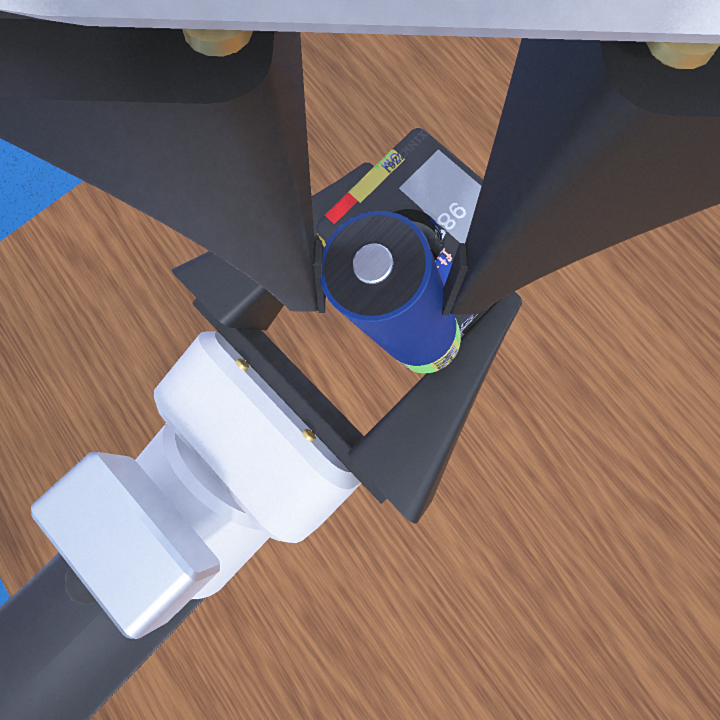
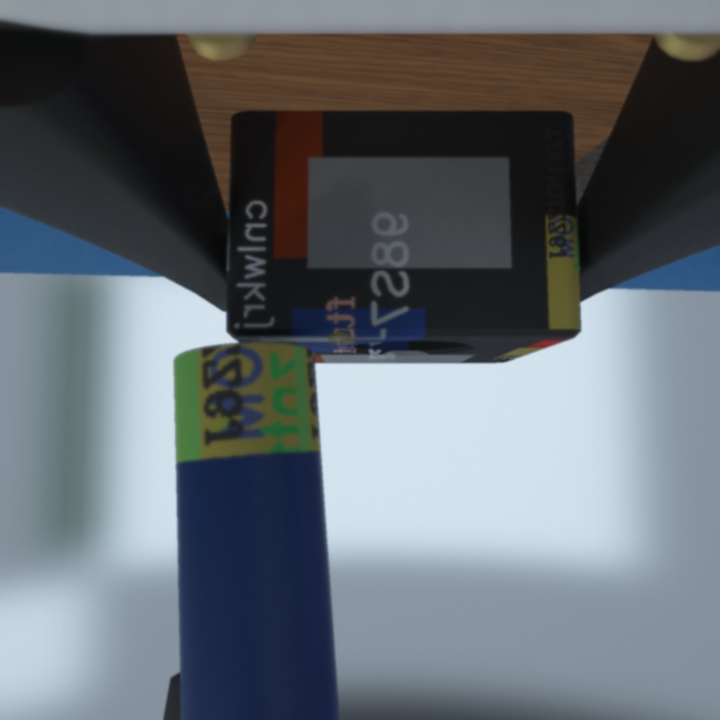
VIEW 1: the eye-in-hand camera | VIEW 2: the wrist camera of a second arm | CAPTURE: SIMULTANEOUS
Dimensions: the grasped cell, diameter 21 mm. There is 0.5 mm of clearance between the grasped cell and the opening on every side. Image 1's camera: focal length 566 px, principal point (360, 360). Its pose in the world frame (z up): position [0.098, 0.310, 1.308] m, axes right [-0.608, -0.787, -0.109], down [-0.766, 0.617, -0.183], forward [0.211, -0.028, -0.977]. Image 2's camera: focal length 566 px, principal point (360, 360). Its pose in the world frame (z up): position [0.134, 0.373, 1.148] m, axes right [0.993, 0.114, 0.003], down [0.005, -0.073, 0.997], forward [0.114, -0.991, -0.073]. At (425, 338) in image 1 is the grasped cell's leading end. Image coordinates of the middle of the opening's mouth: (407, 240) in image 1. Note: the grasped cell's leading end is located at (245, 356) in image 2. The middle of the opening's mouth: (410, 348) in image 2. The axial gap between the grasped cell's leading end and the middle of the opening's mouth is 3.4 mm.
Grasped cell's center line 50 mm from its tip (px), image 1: (394, 294)
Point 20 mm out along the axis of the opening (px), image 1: (404, 214)
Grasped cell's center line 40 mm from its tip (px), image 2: (258, 636)
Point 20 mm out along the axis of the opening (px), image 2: (411, 457)
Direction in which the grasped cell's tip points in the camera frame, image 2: [-0.08, -0.98, 0.19]
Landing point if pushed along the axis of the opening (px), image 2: (246, 334)
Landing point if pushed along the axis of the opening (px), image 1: (425, 341)
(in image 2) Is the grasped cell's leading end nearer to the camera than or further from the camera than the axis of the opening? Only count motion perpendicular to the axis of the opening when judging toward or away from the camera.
Nearer
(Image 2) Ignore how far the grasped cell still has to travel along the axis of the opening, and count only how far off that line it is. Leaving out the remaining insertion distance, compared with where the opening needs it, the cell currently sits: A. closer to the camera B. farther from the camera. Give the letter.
A
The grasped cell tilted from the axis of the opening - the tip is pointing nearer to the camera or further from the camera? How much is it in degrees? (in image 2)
Further, 6°
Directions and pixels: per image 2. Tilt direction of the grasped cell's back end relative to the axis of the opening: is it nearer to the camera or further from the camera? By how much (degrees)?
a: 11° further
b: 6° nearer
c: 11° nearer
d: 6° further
b
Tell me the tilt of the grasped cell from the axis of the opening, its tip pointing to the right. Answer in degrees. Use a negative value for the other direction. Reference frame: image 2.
-4
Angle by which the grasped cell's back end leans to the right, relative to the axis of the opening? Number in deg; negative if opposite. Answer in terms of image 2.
4
